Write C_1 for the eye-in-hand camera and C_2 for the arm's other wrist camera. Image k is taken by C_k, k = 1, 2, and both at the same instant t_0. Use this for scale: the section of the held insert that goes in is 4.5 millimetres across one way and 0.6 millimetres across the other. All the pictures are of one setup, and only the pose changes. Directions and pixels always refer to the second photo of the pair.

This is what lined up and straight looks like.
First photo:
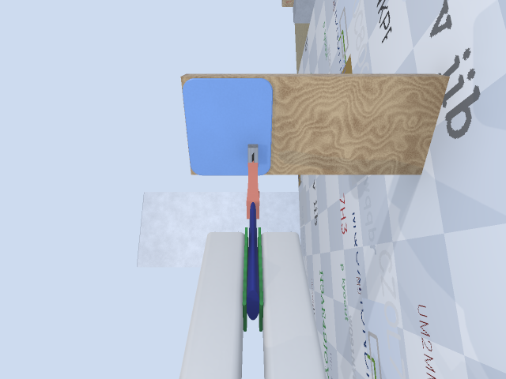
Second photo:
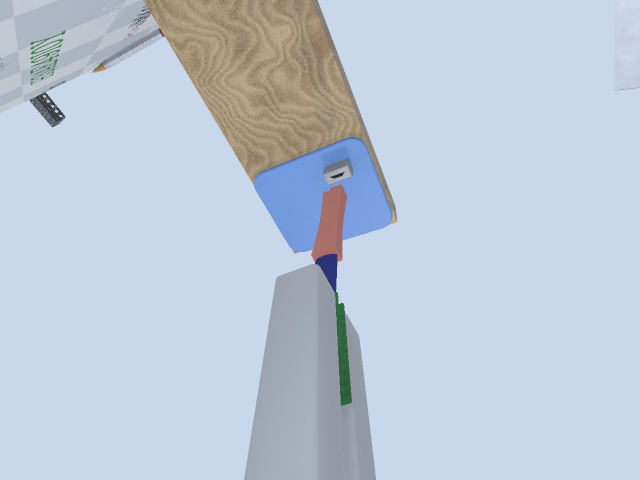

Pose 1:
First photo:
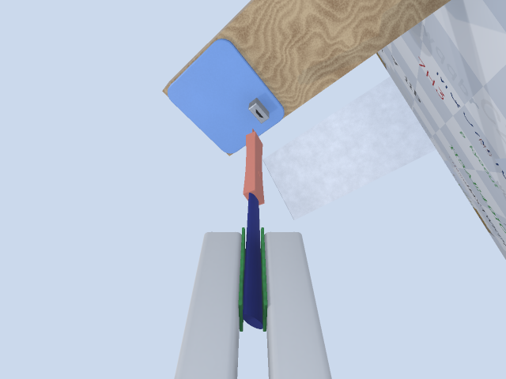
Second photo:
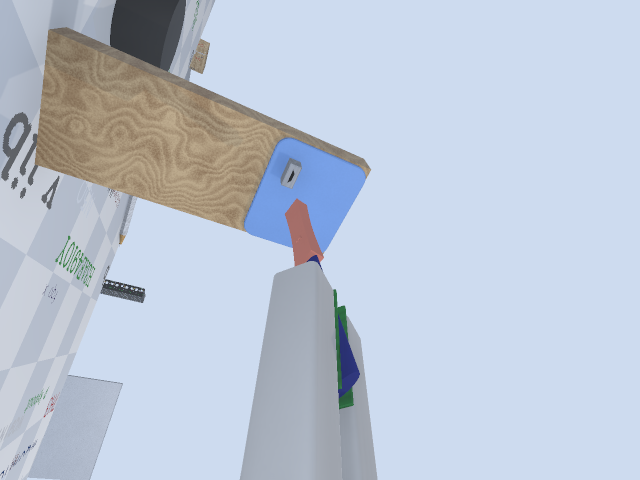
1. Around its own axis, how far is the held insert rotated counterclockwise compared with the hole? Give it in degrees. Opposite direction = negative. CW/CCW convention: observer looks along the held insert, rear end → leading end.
-13

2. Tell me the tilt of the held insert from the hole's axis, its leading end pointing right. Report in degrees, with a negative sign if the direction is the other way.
-2

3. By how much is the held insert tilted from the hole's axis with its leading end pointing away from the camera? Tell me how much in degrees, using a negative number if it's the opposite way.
+3

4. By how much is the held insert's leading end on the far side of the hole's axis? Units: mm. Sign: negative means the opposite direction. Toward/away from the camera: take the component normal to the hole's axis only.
+1.4
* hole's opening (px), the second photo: (291, 176)
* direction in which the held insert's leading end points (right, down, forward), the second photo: [-0.16, -0.49, 0.86]

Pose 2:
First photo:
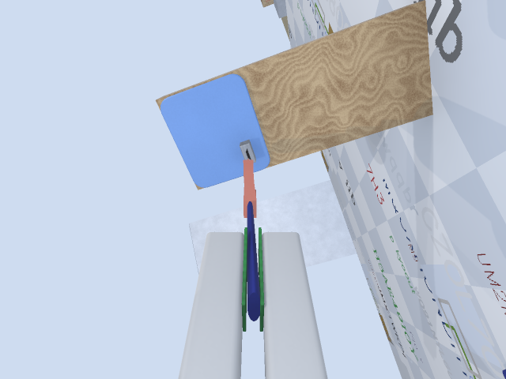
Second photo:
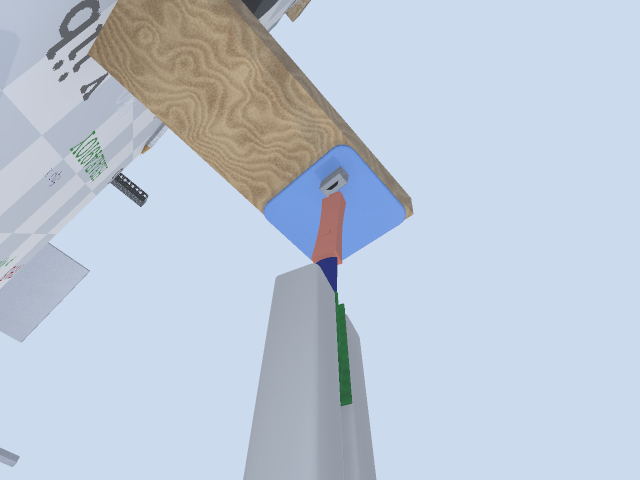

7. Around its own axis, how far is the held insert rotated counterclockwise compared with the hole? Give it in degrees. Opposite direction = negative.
-19

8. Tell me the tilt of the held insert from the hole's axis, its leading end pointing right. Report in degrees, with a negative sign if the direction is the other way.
-2

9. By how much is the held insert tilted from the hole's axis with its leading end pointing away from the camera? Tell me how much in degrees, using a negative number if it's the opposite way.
+2

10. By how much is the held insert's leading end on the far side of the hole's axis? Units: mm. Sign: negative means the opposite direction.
-0.8
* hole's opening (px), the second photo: (333, 186)
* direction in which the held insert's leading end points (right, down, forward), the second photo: [0.09, -0.55, 0.83]
